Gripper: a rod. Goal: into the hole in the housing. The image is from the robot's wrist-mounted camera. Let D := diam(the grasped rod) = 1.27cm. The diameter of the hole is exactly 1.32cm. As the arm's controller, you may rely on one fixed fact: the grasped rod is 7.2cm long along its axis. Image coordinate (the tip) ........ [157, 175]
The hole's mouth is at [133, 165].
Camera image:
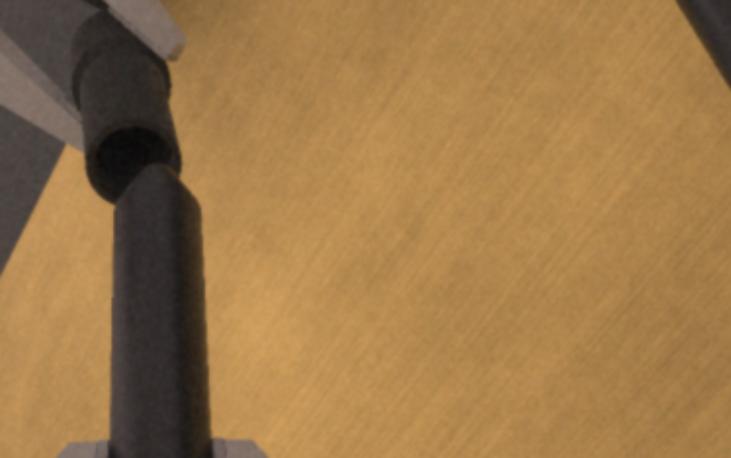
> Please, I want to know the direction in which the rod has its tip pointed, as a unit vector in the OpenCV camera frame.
[-0.03, -0.83, 0.55]

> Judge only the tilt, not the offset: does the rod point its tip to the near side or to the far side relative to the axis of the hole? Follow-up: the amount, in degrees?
19° to the near side

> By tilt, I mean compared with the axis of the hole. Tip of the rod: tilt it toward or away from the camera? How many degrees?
Away, 19°

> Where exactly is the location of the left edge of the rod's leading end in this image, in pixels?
[140, 177]

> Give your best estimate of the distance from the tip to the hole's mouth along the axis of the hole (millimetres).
15.1

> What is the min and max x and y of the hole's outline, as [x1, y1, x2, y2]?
[93, 126, 174, 201]

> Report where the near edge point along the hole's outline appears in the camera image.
[127, 127]

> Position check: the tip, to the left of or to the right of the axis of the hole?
Right

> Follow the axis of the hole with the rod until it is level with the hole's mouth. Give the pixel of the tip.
[149, 133]

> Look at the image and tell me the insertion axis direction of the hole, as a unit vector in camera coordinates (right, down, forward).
[-0.11, -0.60, 0.79]

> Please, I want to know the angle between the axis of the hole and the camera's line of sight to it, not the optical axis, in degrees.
26

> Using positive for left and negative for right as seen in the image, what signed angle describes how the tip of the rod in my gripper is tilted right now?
-7°

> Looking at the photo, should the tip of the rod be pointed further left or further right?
It should be pointed further left.

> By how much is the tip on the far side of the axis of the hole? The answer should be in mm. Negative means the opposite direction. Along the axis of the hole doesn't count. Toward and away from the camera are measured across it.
-4.8

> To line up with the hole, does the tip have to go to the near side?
No
